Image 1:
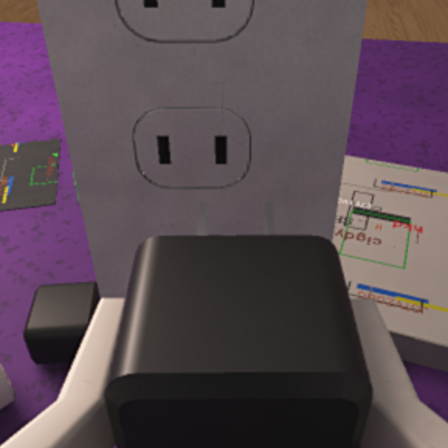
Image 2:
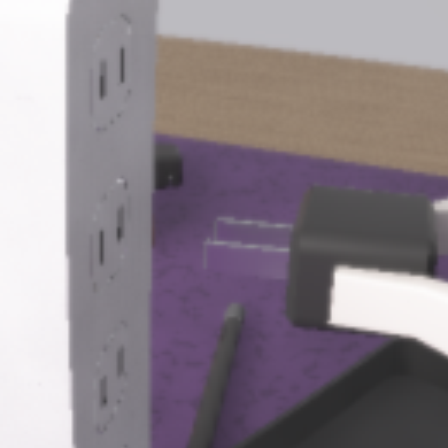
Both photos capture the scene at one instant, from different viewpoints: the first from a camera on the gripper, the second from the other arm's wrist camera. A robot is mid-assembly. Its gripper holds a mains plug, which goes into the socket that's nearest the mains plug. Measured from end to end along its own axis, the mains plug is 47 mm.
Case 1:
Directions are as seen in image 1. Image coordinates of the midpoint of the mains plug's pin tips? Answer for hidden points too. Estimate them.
(235, 214)
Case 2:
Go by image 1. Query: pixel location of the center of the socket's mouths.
(192, 150)
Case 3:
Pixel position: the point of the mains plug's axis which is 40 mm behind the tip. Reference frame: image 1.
(237, 391)
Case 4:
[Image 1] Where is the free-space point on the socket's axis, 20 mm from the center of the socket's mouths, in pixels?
(185, 202)
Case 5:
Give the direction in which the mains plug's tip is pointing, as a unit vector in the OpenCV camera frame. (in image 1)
[0.00, -0.59, 0.81]
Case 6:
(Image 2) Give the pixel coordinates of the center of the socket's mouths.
(111, 235)
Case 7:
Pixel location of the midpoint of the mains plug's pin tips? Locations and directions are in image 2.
(209, 243)
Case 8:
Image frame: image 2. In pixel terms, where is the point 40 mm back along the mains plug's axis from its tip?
(396, 262)
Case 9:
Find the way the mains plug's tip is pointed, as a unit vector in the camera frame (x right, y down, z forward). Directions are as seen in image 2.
[-0.99, -0.09, 0.12]
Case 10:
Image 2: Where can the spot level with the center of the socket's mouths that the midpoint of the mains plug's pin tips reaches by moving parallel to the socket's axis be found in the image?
(124, 232)
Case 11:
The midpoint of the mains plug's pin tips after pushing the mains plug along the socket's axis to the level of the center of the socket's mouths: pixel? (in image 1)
(235, 163)
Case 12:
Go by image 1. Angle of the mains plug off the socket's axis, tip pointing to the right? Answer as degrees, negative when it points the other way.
0
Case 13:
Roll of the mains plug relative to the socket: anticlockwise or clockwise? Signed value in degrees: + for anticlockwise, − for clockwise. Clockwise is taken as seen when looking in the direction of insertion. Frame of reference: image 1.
0
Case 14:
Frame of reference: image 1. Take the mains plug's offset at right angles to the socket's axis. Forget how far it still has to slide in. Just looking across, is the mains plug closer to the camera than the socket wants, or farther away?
farther away
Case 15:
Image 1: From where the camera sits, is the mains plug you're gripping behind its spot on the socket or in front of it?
Behind
